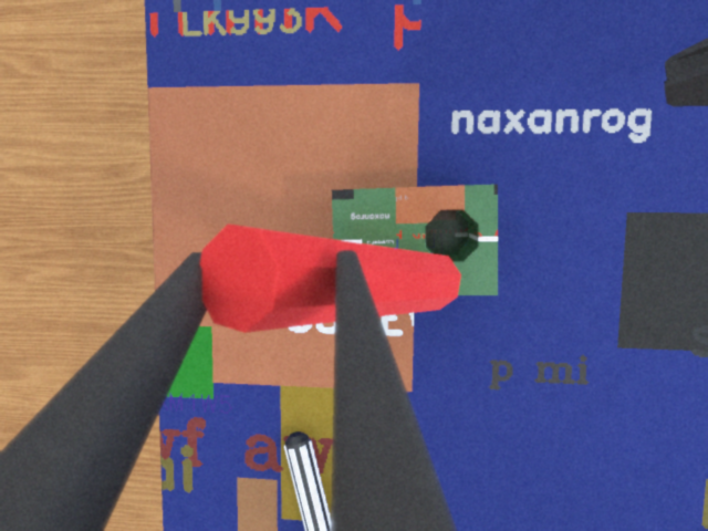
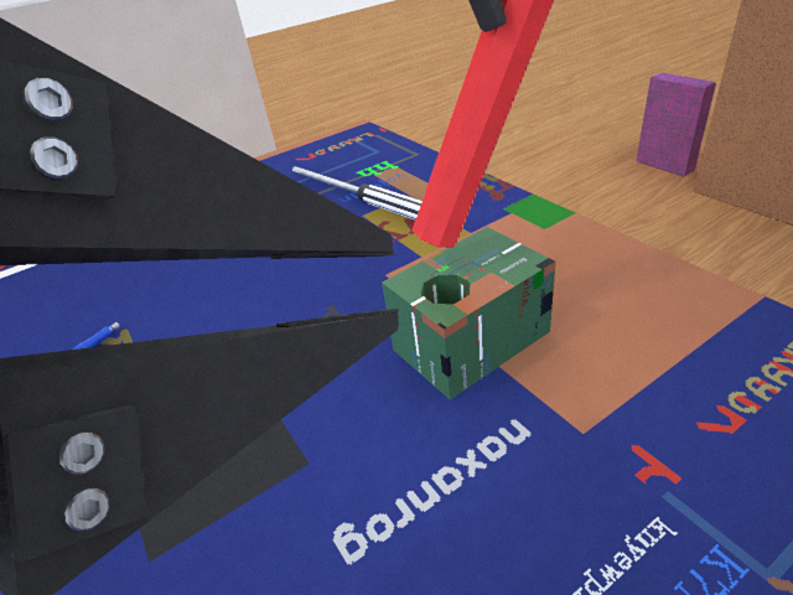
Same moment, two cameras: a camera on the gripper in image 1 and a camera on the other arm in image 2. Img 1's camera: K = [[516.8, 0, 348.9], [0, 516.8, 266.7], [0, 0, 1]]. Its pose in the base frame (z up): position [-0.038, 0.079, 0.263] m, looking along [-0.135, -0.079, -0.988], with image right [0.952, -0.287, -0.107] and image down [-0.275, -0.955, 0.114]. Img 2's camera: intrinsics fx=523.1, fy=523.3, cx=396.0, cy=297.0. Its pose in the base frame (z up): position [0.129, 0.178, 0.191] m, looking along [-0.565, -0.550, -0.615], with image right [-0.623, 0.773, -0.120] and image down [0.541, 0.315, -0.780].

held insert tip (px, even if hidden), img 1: (434, 281)
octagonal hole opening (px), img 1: (451, 236)
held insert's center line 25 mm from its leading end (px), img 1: (408, 280)
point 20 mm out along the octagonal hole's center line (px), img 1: (456, 238)
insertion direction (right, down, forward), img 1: [0.11, -0.11, 0.99]
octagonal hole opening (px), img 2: (445, 288)
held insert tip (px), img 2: (434, 236)
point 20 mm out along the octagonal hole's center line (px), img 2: (442, 251)
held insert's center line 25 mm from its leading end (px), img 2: (453, 187)
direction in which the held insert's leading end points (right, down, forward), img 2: [-0.29, 0.82, 0.49]
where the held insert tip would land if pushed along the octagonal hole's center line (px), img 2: (437, 266)
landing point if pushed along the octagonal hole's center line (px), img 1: (431, 275)

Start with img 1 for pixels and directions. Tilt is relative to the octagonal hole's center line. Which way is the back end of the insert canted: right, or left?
It's canted left.

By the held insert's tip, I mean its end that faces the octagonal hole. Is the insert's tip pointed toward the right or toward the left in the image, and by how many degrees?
Toward the right, 24°

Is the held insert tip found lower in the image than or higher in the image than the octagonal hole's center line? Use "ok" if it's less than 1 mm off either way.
lower

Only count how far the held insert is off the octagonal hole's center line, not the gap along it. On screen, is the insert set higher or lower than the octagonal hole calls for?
lower

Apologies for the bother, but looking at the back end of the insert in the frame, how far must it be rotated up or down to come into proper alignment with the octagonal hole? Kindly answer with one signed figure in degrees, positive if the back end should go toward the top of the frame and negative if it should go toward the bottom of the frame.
-7°
